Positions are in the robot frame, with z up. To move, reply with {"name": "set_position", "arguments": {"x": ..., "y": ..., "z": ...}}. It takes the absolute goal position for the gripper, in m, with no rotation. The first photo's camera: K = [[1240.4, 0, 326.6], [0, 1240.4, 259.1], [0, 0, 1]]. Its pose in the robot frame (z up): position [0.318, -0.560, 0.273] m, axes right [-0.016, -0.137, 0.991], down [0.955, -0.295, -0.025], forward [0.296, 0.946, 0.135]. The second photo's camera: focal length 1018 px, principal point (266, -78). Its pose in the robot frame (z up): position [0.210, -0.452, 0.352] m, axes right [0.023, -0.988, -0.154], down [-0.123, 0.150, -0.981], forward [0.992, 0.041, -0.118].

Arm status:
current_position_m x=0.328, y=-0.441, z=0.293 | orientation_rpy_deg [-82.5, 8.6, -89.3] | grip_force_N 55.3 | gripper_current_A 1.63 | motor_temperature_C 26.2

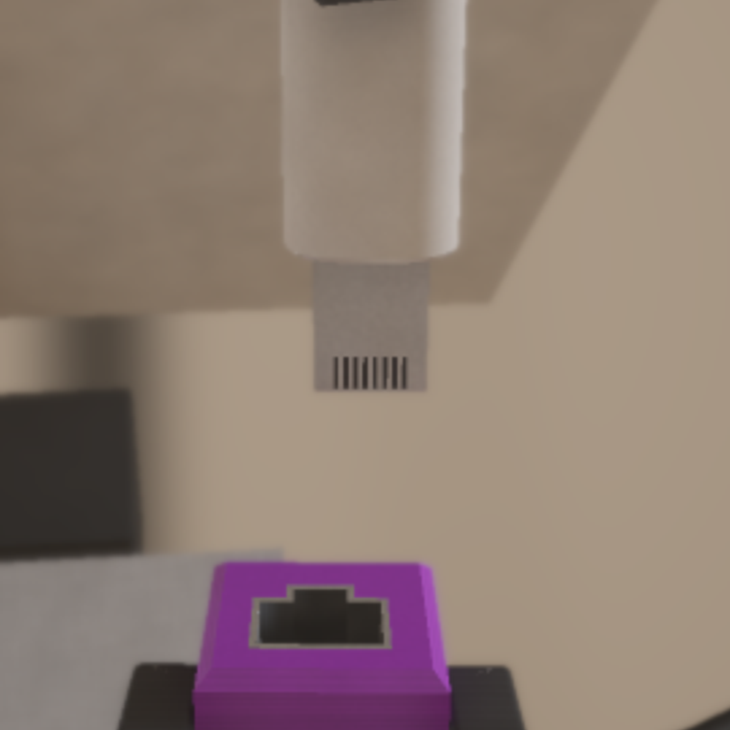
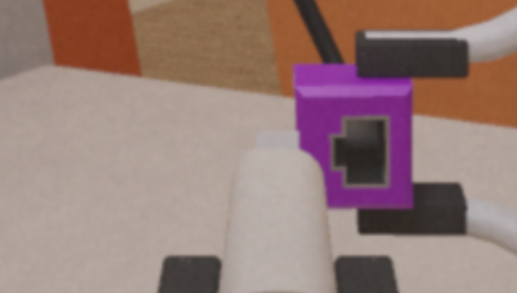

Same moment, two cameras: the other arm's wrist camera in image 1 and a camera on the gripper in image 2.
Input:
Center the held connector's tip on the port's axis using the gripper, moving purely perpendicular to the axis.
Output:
{"name": "set_position", "arguments": {"x": 0.328, "y": -0.456, "z": 0.286}}
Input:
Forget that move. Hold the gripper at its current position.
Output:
{"name": "set_position", "arguments": {"x": 0.328, "y": -0.441, "z": 0.293}}
